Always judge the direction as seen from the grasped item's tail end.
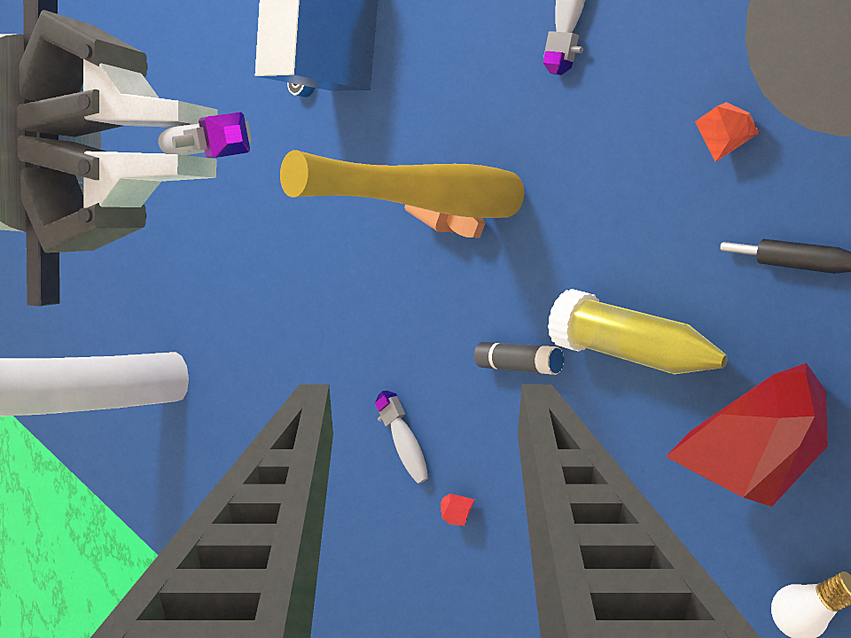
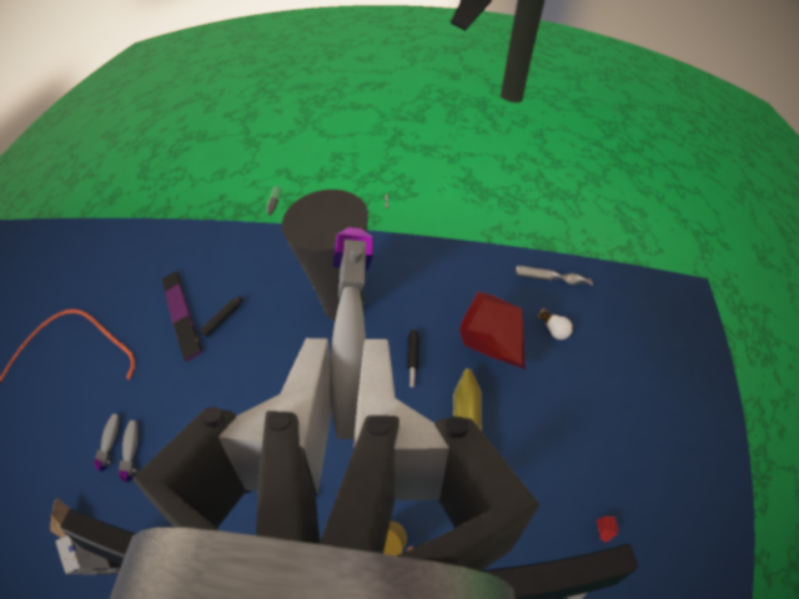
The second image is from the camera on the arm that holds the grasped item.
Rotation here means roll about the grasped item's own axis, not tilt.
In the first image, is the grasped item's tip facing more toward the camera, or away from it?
toward
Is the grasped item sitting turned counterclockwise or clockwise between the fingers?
clockwise
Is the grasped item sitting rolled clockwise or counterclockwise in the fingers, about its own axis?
clockwise
